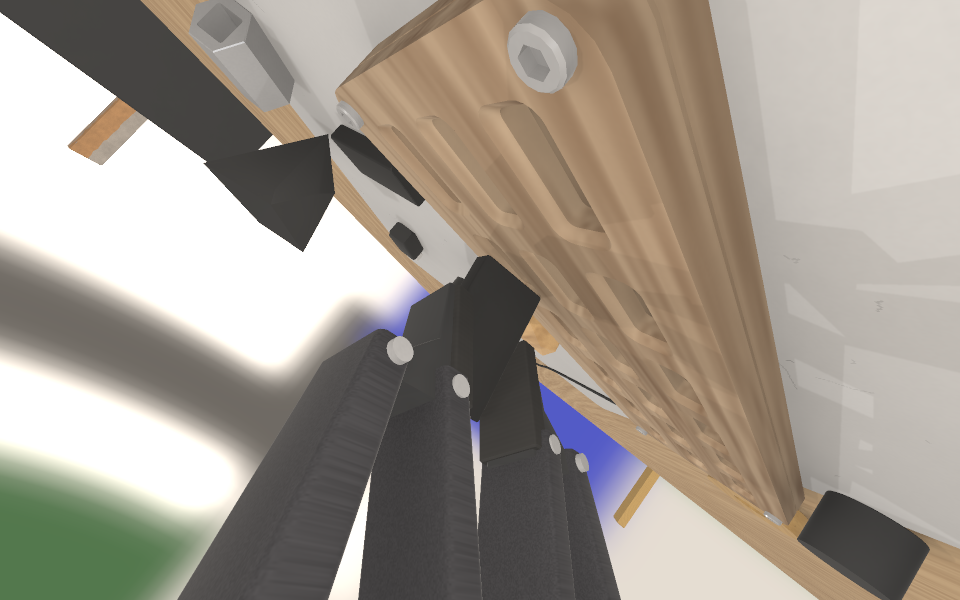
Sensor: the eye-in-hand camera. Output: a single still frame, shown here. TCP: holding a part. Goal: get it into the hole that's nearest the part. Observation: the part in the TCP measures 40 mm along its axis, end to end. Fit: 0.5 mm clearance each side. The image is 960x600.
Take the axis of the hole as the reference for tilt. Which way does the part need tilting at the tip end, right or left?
Right
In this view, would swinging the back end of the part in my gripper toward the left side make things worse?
No
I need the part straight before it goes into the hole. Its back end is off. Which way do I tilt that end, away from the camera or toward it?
Away from the camera.
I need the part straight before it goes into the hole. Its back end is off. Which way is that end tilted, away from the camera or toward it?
Toward the camera.
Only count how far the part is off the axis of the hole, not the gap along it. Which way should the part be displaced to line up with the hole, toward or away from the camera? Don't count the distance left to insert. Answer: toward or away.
toward
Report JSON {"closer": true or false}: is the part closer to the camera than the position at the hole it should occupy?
{"closer": false}
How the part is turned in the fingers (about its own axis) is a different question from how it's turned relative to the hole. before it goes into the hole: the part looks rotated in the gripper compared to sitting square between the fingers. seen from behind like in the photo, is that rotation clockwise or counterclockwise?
counterclockwise
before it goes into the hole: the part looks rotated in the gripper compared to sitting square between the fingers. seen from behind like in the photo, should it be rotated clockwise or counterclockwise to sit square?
clockwise
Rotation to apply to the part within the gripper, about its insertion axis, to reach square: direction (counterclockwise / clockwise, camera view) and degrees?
clockwise, 10.1°
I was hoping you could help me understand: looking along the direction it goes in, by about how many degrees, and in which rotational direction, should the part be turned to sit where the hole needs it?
13.3° clockwise
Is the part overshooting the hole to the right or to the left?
right
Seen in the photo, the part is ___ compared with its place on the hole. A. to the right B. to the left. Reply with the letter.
A
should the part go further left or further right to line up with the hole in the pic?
further left
